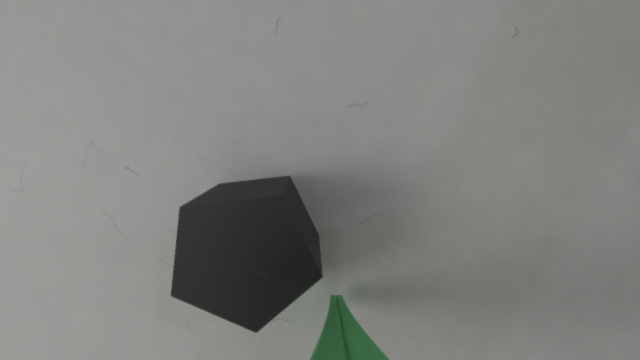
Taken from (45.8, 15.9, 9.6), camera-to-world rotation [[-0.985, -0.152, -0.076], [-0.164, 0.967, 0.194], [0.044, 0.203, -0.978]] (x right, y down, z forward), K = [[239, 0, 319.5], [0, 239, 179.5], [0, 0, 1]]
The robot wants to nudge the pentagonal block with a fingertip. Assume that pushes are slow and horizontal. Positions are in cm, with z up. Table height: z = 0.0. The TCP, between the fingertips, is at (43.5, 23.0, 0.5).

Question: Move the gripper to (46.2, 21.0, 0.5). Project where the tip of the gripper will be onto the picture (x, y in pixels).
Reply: (281, 252)

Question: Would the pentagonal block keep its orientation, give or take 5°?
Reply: Yes.
